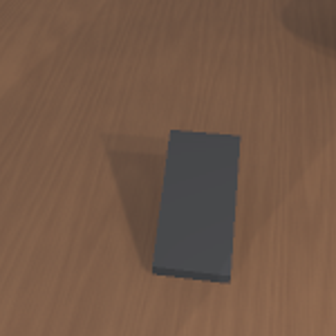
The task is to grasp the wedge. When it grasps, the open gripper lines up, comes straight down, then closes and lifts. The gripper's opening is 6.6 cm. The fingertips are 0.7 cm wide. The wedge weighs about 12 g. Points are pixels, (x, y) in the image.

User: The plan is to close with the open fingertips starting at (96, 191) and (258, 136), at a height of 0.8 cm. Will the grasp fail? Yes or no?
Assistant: Yes
